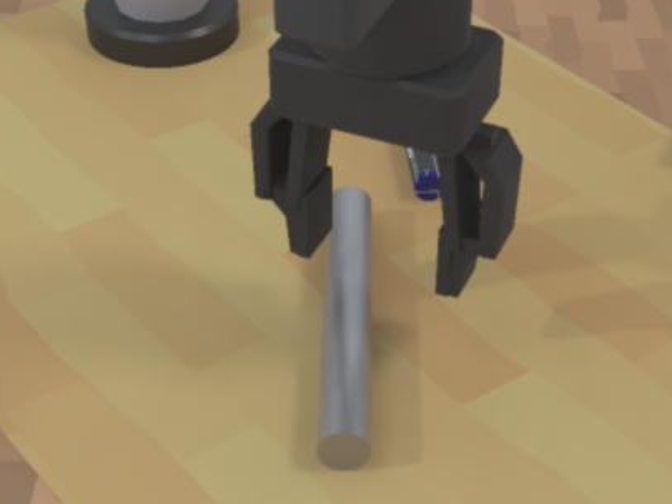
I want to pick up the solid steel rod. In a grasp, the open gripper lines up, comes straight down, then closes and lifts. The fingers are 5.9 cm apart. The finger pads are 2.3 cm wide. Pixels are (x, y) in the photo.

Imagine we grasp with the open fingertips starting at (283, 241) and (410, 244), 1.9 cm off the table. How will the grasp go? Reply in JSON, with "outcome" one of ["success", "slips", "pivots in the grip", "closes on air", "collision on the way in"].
{"outcome": "slips"}
